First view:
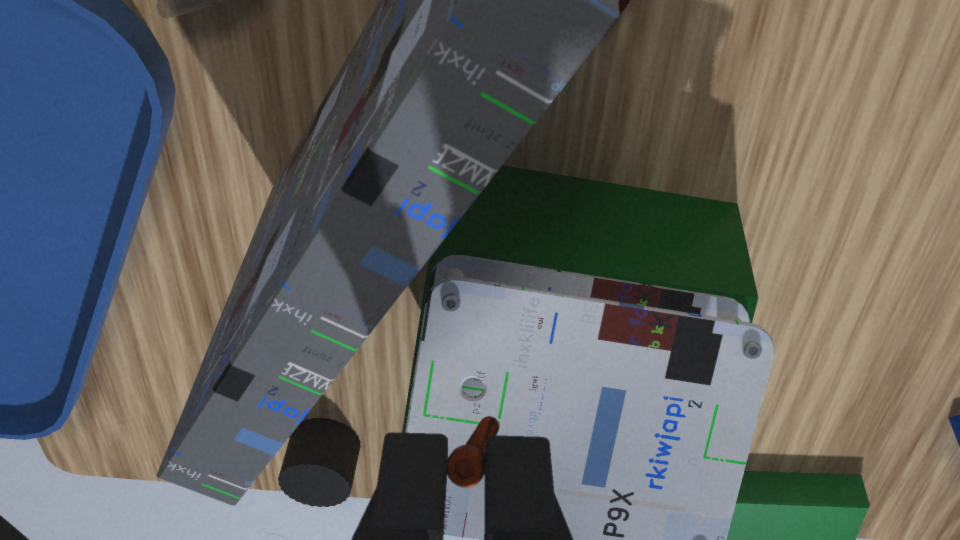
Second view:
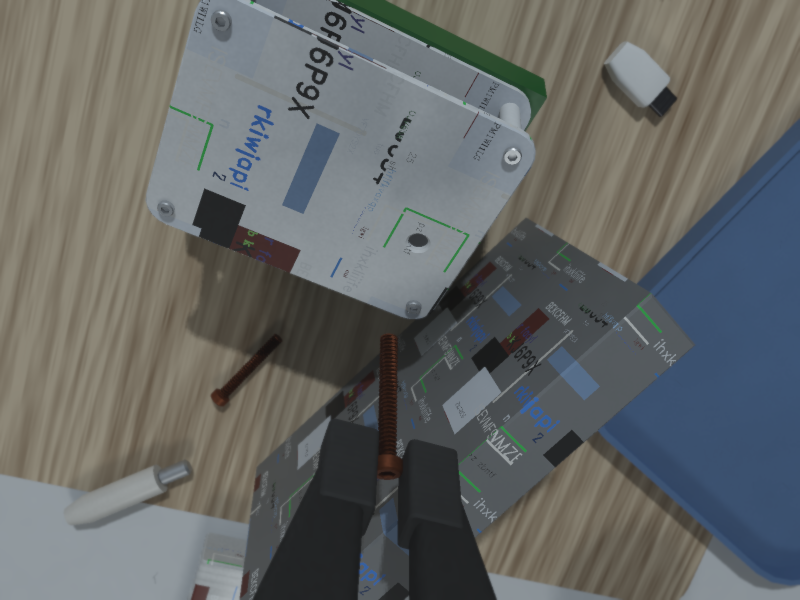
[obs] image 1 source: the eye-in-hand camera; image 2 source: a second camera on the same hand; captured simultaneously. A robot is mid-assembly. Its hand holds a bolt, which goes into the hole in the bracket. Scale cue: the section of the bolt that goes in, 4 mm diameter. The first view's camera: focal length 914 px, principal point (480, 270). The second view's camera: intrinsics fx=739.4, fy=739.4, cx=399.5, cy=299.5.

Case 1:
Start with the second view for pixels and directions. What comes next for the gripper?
Swing the bolt's back end 5 degrees to the left and 13 degrees nearer to the camera, pivoting on its tip. Move the bolt 4.1 mm to the right and 4.0 mm nearer to the camera. Then guide it straight in.
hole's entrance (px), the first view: (473, 388)
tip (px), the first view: (489, 426)
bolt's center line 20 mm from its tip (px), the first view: (474, 451)
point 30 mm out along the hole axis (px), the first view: (472, 448)
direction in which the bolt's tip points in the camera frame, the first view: [0.13, -0.04, 0.99]
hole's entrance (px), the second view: (418, 243)
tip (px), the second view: (388, 337)
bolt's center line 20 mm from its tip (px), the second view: (387, 421)
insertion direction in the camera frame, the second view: [0.08, -0.66, 0.75]
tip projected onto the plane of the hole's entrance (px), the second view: (400, 254)
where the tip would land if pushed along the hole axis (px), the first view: (487, 369)
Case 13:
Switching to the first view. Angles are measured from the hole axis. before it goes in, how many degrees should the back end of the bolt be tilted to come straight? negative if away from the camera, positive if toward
-12°
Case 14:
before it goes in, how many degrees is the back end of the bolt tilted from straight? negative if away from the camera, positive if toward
+12°
